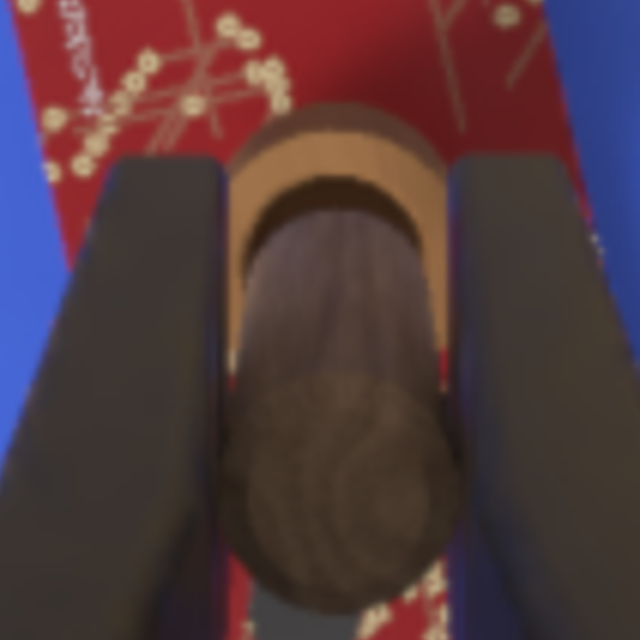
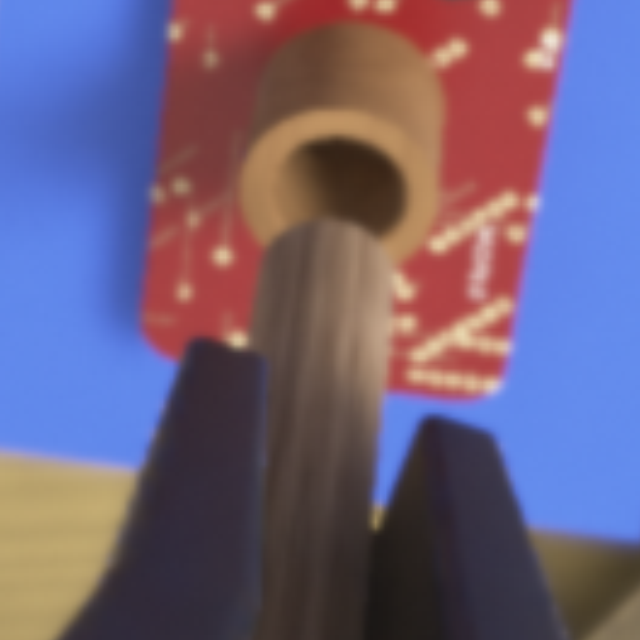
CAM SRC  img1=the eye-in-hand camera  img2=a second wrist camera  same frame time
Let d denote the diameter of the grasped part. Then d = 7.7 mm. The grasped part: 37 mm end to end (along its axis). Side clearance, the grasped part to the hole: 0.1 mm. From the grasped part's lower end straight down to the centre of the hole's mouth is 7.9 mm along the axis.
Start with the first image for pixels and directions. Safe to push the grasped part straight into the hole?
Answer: Yes. It's lined up and straight, so guide it straight in.
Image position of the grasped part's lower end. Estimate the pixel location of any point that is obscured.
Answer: (338, 298)
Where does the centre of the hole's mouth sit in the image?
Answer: (335, 266)
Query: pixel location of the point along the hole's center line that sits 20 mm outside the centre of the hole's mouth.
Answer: (335, 351)
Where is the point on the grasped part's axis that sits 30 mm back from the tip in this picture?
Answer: (338, 453)
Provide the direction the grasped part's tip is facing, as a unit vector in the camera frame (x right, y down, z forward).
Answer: [0.00, 0.03, 1.00]
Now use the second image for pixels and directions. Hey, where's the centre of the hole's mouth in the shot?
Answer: (338, 195)
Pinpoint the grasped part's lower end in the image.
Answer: (327, 266)
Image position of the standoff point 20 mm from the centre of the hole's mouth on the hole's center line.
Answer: (312, 395)
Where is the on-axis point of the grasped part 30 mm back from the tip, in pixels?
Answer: (281, 622)
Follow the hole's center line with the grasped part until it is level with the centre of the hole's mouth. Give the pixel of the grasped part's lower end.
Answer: (337, 193)
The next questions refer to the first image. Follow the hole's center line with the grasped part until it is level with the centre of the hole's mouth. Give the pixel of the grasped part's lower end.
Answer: (338, 268)
